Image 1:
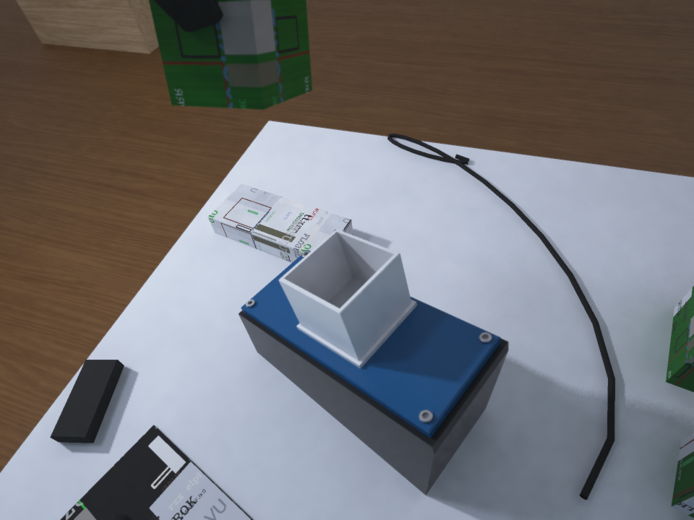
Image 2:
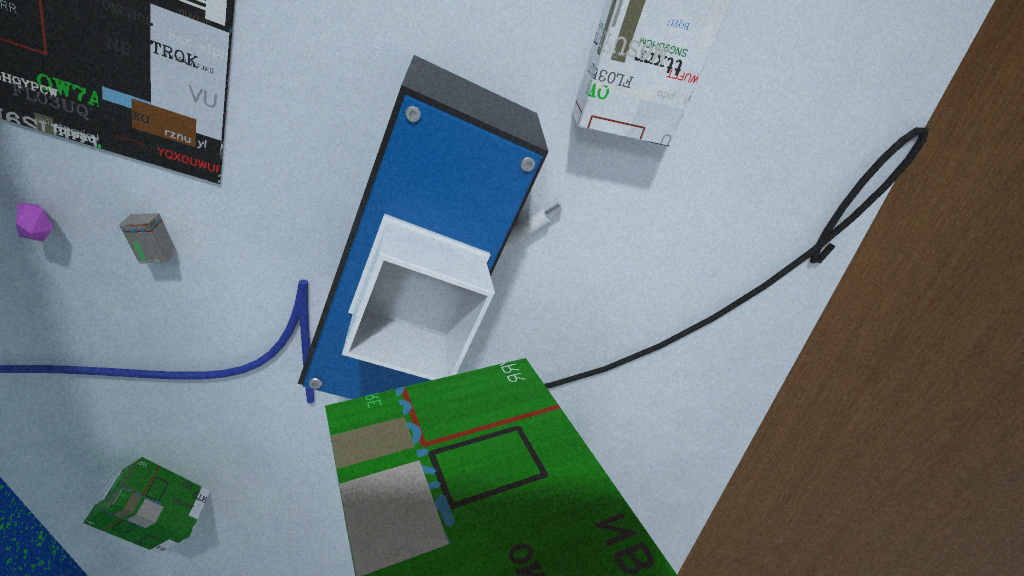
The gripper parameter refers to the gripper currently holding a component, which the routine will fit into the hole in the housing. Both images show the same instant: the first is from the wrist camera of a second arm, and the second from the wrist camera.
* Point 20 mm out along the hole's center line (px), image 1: (327, 238)
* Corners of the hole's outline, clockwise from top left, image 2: (383, 260), (487, 296), (448, 380), (348, 352)
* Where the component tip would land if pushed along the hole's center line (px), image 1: (311, 257)
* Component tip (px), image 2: (434, 450)
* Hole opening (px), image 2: (417, 324)
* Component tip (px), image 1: (245, 97)
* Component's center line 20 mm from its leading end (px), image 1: (238, 45)
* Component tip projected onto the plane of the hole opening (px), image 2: (430, 282)
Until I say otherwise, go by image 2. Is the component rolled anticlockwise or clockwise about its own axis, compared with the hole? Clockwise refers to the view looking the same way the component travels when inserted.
Anticlockwise
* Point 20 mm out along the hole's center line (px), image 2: (417, 350)
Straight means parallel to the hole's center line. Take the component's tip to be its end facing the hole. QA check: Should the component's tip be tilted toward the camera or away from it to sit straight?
The tip should be tilted 7° away from the camera.
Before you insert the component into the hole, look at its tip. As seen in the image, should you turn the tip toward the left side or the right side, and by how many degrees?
The right side, 16 degrees
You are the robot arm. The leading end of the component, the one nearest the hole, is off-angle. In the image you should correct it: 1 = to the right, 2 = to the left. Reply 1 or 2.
1
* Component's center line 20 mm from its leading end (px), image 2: (463, 524)
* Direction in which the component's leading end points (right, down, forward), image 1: [0.03, 0.87, 0.50]
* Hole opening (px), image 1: (337, 266)
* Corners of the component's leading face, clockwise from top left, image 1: (171, 105), (231, 88), (312, 90), (263, 109)
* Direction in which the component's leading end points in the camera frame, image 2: [-0.40, -0.51, 0.76]
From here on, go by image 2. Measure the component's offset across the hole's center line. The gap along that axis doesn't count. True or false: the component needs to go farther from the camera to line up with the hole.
True
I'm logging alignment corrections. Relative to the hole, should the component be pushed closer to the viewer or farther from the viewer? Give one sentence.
It should be pushed farther from the viewer.
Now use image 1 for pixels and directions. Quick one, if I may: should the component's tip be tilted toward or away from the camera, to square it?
Away
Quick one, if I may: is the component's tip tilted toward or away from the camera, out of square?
Toward
